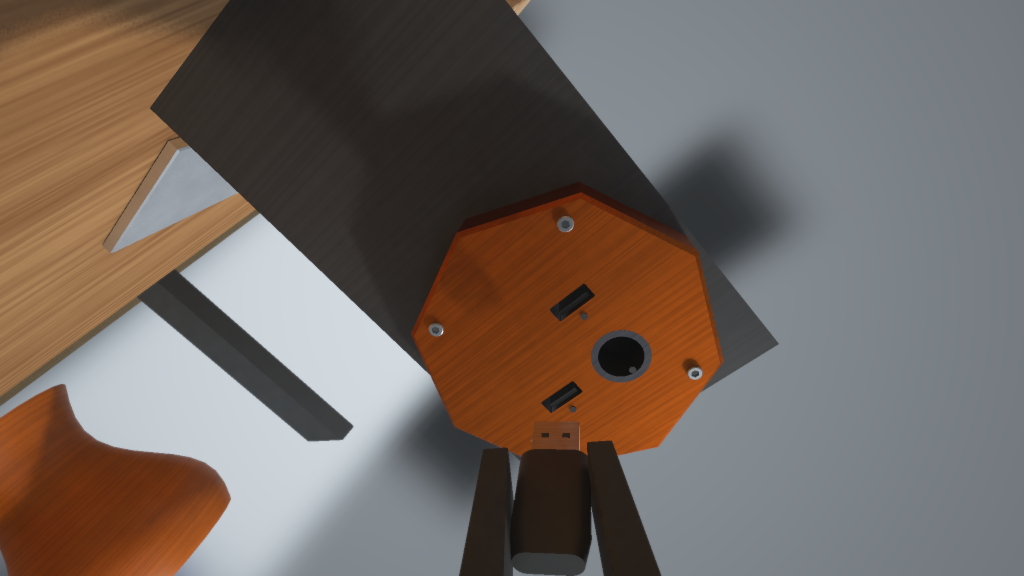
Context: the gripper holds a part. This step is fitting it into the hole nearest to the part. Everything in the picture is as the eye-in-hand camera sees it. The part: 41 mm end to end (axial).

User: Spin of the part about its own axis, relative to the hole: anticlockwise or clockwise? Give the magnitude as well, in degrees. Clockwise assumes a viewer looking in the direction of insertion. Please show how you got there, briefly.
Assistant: Across its tip, its midline runs from x=534, y=427 to x=579, y=427
Matched to the hole, that would run from x=540, y=438 to x=574, y=416
So it's rolled about 37° clockwise
=> clockwise, 37°
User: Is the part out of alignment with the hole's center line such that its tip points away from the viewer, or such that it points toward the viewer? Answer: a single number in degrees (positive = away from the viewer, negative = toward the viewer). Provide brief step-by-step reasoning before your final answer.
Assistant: If it were straight, the part would be seen about 38° from end-on
It's seen about 39° from end-on
Its back end leans 39 - 38 = 1° away from the viewer, so its tip points toward the viewer
=> -1
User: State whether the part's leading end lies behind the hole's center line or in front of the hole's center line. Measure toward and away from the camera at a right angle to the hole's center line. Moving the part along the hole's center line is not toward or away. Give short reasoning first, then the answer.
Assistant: Tip at x=557, y=427, hole at x=561, y=397
Gap along the axis ≈ 15.9 mm
Pushed straight in, it lands at x=557, y=393
Its miss has a component of 3.7 px toward the viewer
Scale that way ≈ 2.87 px/mm
Offset = 3.7 / 2.87 = 1.3 mm
=> in front
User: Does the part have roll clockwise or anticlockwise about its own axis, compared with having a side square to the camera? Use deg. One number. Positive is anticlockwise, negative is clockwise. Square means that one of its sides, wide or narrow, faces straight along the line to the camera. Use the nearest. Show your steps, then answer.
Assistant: Across its tip, its midline runs from x=534, y=427 to x=579, y=427
Square to the camera, that would run from x=534, y=425 to x=579, y=429
So it's rolled about 6° anticlockwise
=> 6
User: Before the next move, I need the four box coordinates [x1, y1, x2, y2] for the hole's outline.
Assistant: [540, 380, 583, 413]
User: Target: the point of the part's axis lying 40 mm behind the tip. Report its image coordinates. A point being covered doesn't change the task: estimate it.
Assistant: x=548, y=561
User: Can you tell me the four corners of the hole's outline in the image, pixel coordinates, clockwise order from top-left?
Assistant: x=540, y=402, x=572, y=380, x=583, y=391, x=551, y=413
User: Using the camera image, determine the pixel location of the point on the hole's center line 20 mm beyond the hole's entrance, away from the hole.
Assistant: x=562, y=441
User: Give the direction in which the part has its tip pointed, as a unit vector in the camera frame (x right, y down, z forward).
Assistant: [0.12, -0.41, 0.90]
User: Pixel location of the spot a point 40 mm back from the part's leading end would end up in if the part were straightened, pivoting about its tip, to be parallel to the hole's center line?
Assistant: x=556, y=558
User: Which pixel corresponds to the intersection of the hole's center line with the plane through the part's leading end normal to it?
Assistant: x=562, y=431
